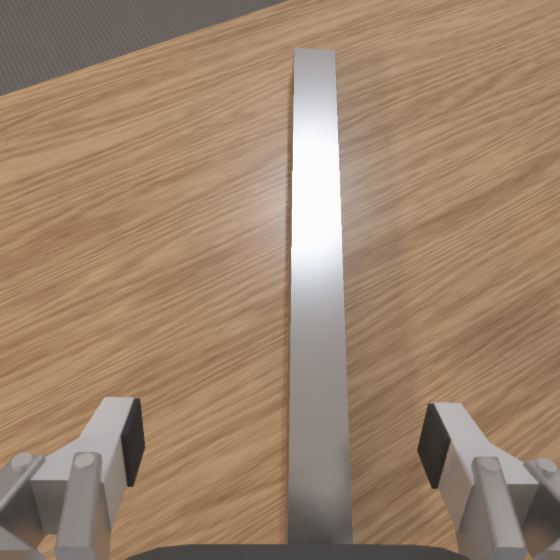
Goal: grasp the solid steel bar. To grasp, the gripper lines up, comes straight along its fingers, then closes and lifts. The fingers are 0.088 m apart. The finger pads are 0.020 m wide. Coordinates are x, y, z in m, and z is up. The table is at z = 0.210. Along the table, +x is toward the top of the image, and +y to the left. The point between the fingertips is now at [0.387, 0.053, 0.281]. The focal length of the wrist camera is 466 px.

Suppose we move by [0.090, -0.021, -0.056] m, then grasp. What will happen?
It's held firmly, and lifts cleanly.
